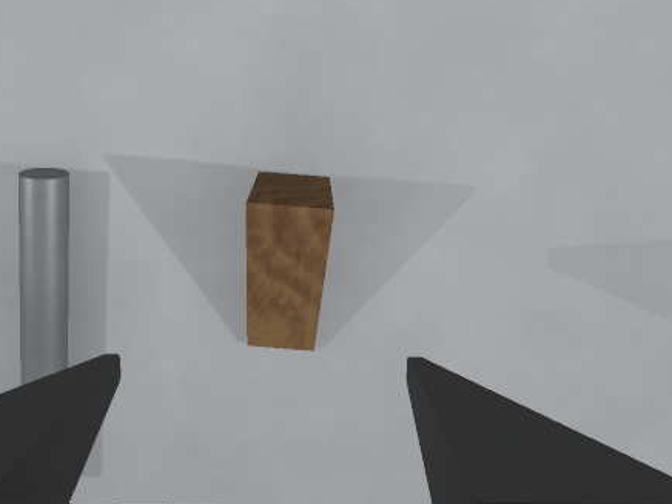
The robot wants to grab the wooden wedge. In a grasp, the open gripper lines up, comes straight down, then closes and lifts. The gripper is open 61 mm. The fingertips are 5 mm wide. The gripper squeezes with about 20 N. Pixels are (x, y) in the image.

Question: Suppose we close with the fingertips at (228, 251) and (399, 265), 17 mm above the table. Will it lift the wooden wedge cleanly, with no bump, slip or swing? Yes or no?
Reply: Yes
